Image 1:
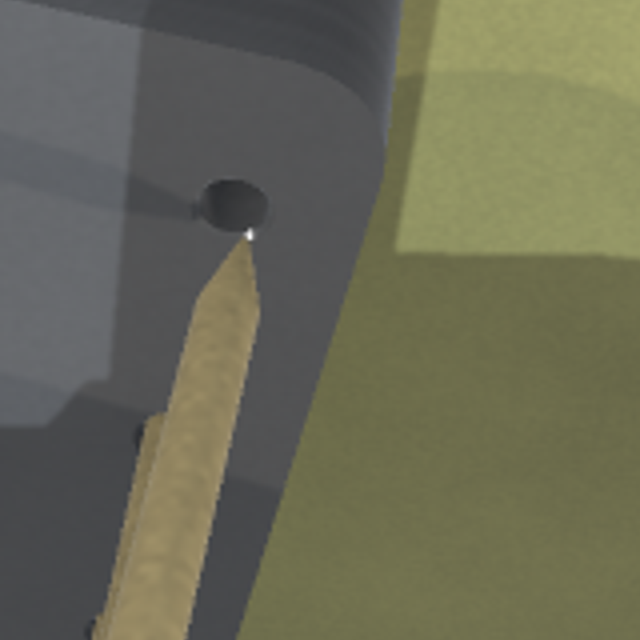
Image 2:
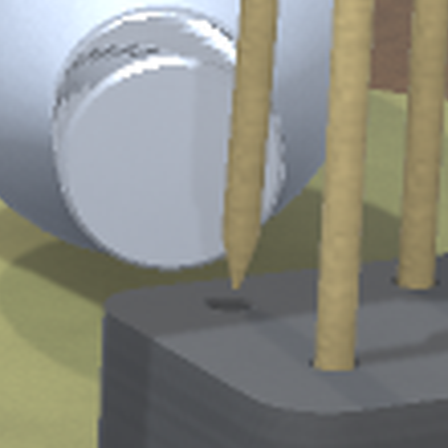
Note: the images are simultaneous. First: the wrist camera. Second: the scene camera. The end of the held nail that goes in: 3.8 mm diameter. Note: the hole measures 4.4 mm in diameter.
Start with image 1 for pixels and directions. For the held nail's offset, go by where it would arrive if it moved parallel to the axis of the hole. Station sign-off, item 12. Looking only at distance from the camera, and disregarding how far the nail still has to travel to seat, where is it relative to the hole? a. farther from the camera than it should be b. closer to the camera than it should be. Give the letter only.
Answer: a
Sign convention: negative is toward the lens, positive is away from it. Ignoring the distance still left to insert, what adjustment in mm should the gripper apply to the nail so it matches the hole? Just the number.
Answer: -1
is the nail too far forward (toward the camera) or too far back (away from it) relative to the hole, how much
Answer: too far back, 1 mm
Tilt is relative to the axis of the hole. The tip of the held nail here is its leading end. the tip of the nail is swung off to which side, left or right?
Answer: right
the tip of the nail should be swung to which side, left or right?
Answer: left
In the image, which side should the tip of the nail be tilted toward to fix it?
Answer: Left
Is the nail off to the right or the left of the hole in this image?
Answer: The right
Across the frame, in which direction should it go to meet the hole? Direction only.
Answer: left
